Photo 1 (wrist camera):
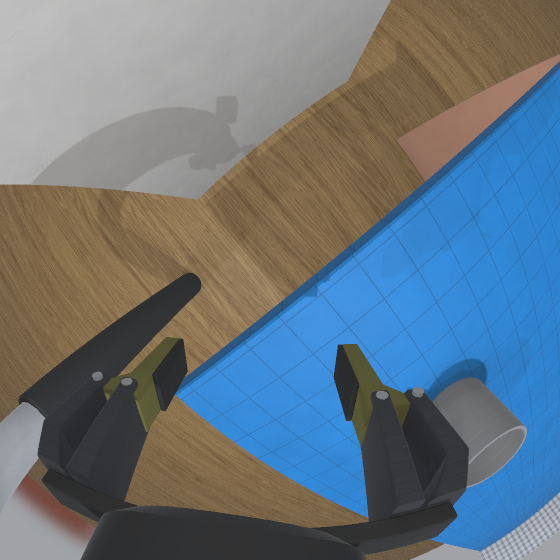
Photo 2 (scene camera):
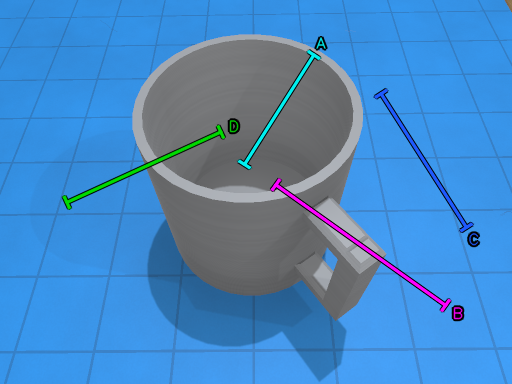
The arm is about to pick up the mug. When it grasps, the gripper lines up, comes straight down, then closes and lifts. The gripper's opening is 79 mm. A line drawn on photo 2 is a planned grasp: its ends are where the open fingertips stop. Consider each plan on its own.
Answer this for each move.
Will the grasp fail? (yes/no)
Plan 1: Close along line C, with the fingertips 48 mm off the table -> yes
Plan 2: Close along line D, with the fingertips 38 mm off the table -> yes
